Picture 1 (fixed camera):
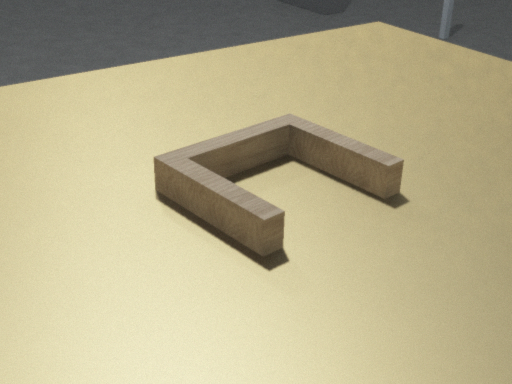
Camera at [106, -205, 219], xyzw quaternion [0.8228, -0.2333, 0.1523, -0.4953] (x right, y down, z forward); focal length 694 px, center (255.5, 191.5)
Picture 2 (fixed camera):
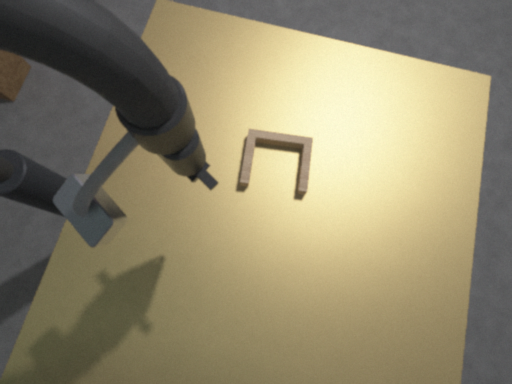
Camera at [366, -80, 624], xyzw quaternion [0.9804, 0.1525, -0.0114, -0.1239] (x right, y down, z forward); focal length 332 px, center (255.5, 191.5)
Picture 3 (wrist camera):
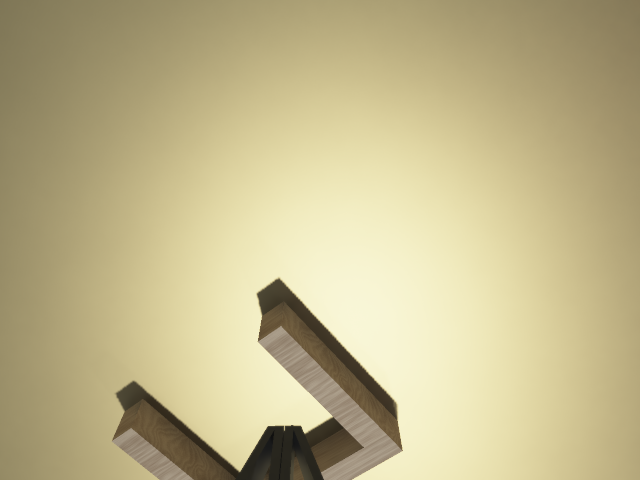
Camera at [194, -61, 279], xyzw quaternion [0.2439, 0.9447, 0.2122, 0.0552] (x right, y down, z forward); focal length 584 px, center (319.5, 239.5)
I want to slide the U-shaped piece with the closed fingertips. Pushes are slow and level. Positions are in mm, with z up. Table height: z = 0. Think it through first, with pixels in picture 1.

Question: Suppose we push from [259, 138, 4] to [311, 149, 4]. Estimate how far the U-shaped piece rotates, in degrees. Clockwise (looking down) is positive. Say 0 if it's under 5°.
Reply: Center of mass: [264, 167]
Path: [162, 220] to [226, 193]
The line of the push goes through the center of mass.
That leaves almost no lever to turn it.
Answer: 0
